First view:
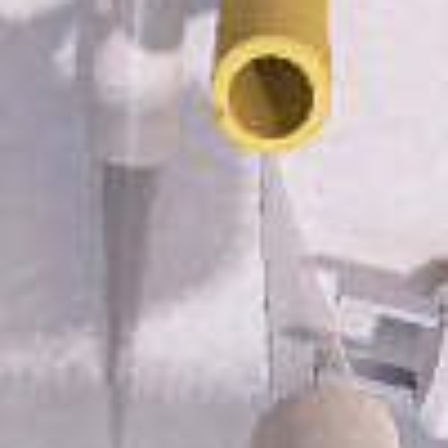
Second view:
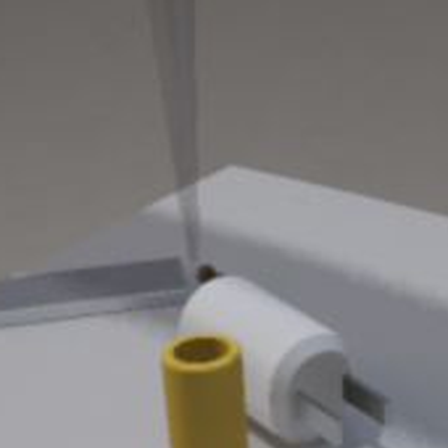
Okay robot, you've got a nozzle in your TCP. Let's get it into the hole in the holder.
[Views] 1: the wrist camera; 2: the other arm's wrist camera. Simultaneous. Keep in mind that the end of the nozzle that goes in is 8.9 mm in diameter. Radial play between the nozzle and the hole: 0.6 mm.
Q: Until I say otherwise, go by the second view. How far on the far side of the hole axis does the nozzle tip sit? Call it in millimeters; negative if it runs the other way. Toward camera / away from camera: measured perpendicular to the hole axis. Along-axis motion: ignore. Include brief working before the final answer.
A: The second view: tip at (194, 260), hole at (201, 350)
The first view: tip at (266, 159), hole at (270, 97)
Let g be the gap along the axis, d the offset away from the second view's camera, and s the offset to the right in the second view
s ≈ 0.0 mm
In the second view it looks 15.1 mm out along the axis: 0.89 g + 0.46 d = 15.1
In the first view it looks -0.3 mm across the axis (right is positive): 0.75 d - 0.67 s = -0.3
Solving: g = 17.2 mm, d = -0.4 mm
Answer: -0.4
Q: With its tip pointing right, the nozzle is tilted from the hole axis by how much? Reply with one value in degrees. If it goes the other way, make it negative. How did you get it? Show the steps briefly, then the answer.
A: Tip at (194, 260)
30 mm back along its center line: (177, 84)
If it were straight, that would be at (182, 90)
The difference has a component of 4.8 px left
At about 6.37 px/mm, that's 4.8 / 6.37 = 0.8 mm
Its tail end leans asin(0.8 / 30) = 2° that way, so its tip points right
Answer: +2
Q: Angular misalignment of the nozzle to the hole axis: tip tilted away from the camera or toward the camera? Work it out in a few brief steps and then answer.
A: If it were straight, the nozzle would be seen about 66° from end-on
It's seen about 73° from end-on
Its tail end leans 73 - 66 = 7° away from the camera, so its tip points toward the camera
Answer: toward
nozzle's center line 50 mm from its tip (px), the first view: (320, 434)
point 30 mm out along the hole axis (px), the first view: (267, 214)
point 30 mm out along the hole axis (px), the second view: (188, 188)
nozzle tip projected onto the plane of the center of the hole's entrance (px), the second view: (201, 351)
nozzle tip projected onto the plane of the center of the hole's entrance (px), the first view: (268, 95)
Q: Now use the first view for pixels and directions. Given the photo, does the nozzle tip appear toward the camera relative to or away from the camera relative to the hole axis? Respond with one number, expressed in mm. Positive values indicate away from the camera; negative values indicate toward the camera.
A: -0.2
